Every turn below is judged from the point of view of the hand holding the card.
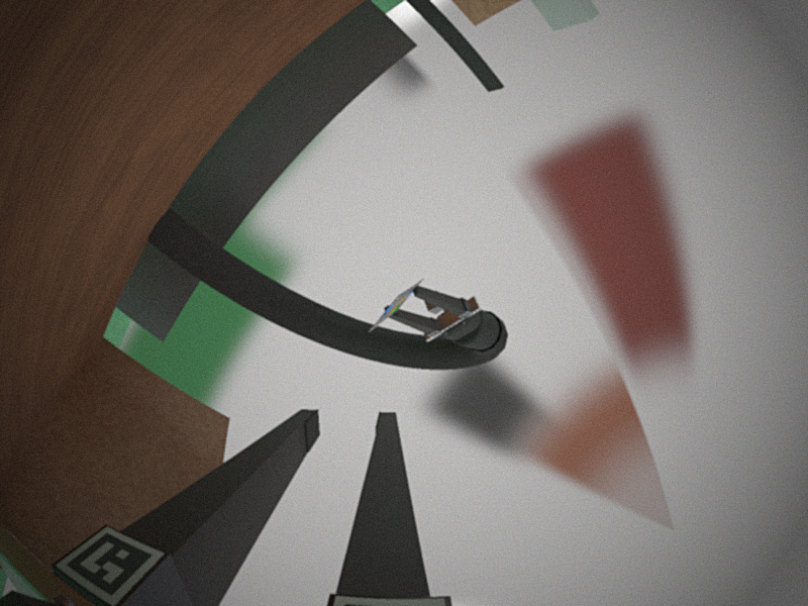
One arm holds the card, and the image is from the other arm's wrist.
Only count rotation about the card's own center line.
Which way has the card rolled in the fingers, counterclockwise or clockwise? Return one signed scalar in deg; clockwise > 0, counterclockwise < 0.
14
